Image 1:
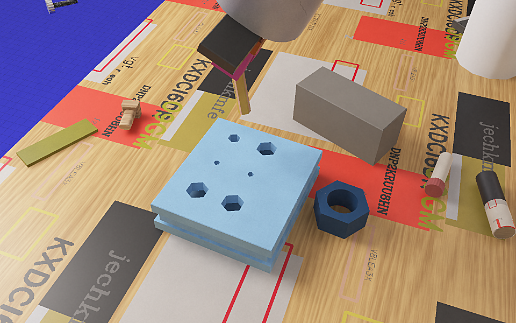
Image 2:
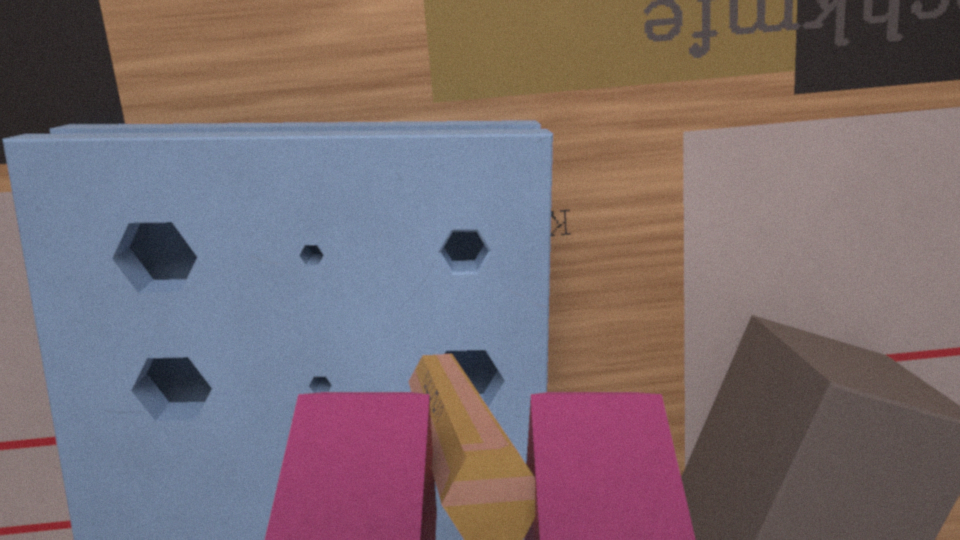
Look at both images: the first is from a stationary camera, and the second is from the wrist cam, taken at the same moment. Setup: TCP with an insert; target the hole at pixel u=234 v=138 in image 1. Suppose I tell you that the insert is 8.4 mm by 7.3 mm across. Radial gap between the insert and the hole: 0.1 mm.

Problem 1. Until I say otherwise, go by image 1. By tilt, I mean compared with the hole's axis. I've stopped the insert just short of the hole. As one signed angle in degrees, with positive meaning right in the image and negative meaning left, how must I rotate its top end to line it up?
10°

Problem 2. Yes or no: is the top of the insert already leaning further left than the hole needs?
yes

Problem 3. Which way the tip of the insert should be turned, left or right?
It should be turned to the left.

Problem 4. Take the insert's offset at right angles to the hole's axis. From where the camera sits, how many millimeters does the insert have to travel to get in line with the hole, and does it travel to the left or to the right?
7 mm, to the left

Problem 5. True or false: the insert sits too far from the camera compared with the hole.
False

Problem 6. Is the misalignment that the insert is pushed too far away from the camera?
No

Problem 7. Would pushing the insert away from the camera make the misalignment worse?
No

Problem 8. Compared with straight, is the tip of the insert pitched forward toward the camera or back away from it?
The tip is pitched forward toward the camera.

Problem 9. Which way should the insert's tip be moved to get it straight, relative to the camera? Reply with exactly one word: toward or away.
away

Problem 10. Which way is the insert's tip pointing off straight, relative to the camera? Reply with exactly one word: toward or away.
toward
